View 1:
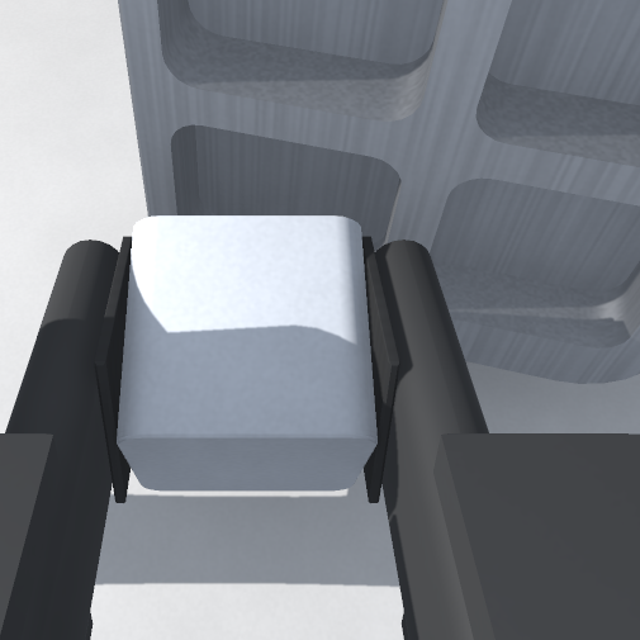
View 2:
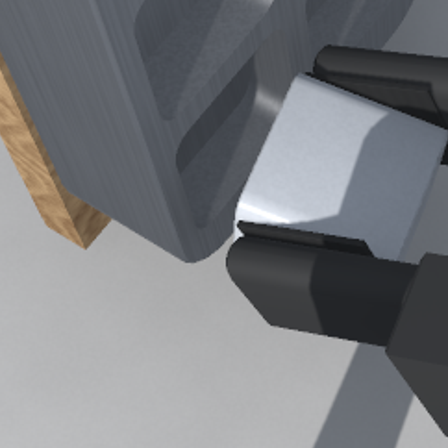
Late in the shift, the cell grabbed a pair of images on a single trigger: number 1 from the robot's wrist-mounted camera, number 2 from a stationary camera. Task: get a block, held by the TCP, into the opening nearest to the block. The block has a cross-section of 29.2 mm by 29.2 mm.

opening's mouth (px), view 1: [279, 219]
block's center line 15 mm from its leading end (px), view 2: [345, 203]
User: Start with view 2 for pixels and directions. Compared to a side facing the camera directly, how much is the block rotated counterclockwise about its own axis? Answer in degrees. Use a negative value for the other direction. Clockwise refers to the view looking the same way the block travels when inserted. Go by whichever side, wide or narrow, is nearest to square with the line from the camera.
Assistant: -25
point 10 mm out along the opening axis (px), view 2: [286, 158]
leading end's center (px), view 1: [247, 267]
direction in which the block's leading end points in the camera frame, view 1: [0.00, -0.89, 0.46]
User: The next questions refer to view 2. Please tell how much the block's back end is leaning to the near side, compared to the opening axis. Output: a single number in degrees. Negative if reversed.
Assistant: -14
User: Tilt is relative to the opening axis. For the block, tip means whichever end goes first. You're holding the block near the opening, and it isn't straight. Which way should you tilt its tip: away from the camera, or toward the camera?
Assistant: away
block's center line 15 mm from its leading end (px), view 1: [247, 369]
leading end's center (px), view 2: [264, 172]
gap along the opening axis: 7.0 mm
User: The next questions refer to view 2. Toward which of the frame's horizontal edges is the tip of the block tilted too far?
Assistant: Toward the bottom edge
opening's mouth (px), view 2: [239, 131]
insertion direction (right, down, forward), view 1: [0.24, -0.78, 0.58]
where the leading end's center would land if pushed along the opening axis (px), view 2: [232, 153]
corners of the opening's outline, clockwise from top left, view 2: [282, 19], [298, 115], [199, 237], [171, 150]
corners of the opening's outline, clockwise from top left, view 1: [168, 119], [407, 163], [372, 302], [181, 262]
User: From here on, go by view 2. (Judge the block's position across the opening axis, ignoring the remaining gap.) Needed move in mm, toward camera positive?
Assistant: 2.0 mm
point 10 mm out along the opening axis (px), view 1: [263, 274]
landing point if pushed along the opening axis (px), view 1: [258, 230]
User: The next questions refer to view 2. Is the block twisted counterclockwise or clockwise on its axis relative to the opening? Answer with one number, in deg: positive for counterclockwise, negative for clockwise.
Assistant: 0
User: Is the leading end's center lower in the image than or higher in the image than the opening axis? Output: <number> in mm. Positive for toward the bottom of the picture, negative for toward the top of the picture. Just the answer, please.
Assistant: 4.0
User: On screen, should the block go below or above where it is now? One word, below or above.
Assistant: above
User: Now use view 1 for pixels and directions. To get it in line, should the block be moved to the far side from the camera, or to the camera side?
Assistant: To the camera side, 3.8 mm.
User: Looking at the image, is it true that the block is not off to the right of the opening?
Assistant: Yes
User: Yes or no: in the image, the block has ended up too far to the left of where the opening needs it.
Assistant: Yes
